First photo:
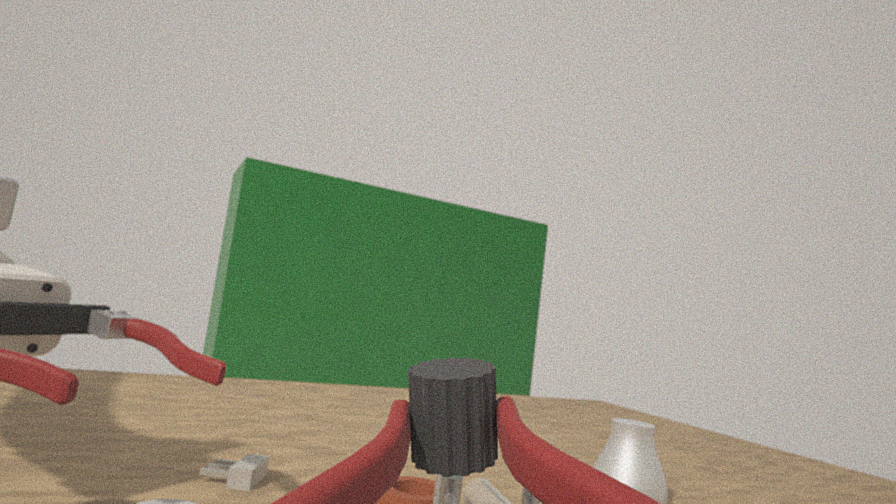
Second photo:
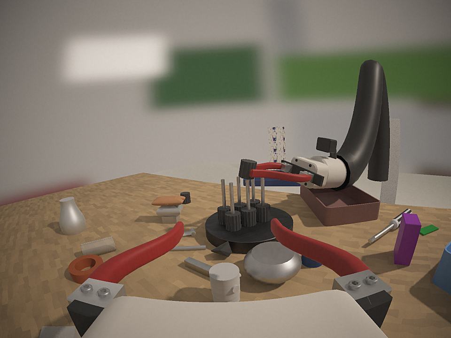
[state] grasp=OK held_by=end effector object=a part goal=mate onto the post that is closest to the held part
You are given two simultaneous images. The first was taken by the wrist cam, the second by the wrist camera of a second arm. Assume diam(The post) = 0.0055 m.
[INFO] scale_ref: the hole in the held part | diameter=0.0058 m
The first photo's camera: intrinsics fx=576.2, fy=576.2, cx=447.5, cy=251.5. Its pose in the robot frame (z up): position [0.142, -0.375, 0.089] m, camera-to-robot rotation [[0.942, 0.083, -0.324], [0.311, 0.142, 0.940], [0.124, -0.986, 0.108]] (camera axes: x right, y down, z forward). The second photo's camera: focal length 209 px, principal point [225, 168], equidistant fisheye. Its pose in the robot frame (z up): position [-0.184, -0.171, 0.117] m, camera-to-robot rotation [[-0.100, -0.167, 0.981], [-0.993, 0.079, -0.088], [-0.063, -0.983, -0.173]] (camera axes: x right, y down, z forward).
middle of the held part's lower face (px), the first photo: [454, 457]
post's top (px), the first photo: [452, 476]
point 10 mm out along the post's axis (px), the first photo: [457, 436]
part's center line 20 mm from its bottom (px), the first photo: [452, 382]
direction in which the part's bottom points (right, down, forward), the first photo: [0.03, 1.00, 0.05]
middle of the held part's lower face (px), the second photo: [246, 177]
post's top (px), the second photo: [247, 179]
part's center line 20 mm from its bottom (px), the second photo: [248, 163]
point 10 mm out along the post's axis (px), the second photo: [247, 172]
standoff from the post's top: 4.2 mm
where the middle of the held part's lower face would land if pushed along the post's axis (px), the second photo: [246, 180]
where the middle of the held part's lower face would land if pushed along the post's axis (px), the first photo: [452, 474]
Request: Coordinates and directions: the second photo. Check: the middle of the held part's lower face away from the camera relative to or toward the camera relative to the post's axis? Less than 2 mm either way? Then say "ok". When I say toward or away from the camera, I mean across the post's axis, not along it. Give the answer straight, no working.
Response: ok
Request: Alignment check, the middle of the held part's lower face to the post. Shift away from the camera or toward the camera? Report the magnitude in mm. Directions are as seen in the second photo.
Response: away, 0.8 mm
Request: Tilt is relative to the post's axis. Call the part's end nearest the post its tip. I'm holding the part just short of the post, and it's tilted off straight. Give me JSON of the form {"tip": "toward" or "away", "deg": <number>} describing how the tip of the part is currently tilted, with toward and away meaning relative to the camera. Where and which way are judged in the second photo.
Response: {"tip": "away", "deg": 3.3}
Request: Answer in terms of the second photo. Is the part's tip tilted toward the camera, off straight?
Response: No.
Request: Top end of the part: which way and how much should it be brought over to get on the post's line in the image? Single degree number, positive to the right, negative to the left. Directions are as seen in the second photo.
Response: -12.4°
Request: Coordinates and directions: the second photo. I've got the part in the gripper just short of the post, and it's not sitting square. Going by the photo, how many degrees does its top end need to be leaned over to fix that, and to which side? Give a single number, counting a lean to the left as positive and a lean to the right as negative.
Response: 12.4°
